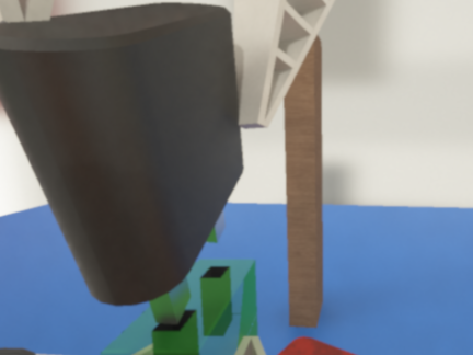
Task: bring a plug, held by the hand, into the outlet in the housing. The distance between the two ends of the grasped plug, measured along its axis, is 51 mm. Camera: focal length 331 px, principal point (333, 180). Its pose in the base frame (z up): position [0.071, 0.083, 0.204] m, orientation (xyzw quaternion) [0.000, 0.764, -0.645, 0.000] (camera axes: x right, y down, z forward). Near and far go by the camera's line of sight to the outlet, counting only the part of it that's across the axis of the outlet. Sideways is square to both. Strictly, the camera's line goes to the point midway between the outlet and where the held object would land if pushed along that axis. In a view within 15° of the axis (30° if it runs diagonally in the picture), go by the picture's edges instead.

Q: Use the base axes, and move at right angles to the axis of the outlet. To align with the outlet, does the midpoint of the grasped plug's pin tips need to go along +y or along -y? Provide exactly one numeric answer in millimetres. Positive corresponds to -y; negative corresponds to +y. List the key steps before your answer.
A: Move right ≈ 0.0 mm, along [-0.92, -0.40, -0.01]
Move to the far side ≈ 0.0 mm, along [0.40, -0.92, -0.02]
y: 0.0 × -0.4 + 0.0 × -0.92 = 0.0 mm
Answer: 0.0
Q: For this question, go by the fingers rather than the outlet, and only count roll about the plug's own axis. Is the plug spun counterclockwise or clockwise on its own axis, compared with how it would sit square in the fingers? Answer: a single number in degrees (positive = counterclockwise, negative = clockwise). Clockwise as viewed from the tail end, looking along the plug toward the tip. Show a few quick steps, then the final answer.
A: Across its tip, its midline runs from (187, 267) to (205, 269)
Square in the fingers, that would run from (191, 264) to (202, 272)
So it's rolled about 33° counterclockwise
Answer: 33
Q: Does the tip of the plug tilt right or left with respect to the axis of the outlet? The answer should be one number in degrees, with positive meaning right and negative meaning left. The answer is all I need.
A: 5
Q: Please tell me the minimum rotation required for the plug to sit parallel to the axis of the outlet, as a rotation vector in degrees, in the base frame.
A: [23, 4, 0]
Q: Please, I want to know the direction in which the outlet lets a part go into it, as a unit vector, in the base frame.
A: [0.00, 0.02, -1.00]
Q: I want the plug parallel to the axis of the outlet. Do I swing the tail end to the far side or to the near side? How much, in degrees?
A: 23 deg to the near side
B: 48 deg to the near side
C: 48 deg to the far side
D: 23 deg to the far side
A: D
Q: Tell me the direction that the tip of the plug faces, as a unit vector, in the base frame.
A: [0.07, -0.37, -0.92]
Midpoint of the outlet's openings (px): (198, 292)
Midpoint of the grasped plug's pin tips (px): (196, 268)
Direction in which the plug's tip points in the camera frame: [-0.07, 0.85, 0.52]
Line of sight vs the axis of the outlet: 65 deg
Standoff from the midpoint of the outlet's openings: 5.7 mm
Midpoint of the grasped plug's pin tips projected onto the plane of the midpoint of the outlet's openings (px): (198, 292)
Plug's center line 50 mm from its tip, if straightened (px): (182, 30)
